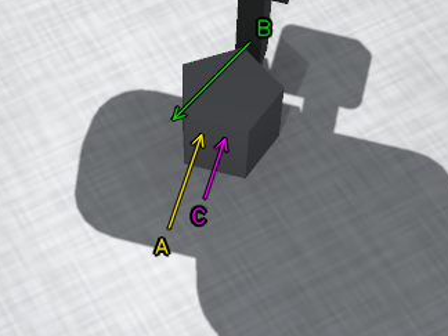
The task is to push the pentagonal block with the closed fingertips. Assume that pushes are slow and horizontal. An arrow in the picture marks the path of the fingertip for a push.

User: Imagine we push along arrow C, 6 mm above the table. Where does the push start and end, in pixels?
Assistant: From (205, 198) to (224, 138)

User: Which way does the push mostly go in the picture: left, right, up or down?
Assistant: up

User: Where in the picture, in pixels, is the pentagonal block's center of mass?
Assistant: (227, 113)

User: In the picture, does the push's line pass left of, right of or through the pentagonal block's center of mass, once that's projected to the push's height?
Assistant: Through it

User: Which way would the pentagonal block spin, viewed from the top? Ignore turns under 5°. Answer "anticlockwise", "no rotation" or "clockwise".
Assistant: no rotation
